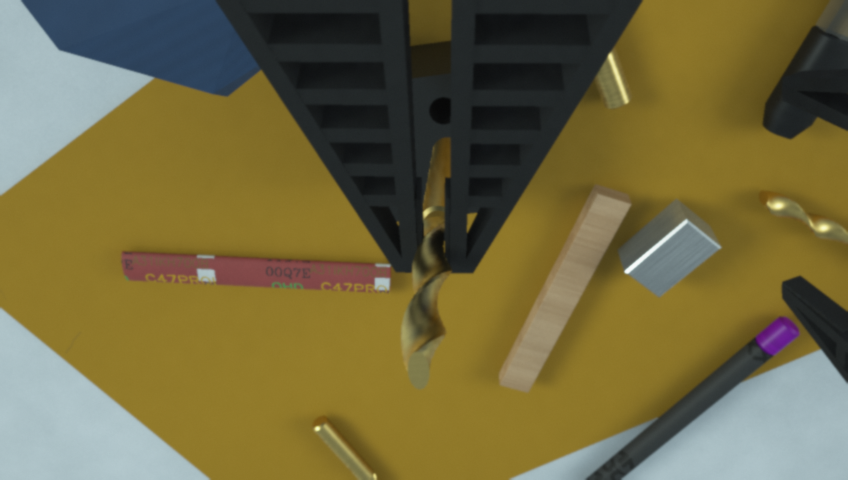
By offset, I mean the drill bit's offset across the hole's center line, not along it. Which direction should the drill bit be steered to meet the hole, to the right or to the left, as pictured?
It should be steered to the left.
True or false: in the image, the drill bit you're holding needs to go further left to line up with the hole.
True
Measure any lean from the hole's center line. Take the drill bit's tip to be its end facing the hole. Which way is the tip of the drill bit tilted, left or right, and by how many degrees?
Right, 2 degrees
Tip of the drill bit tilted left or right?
Right
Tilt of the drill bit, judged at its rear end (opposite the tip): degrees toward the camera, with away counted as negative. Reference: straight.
2°
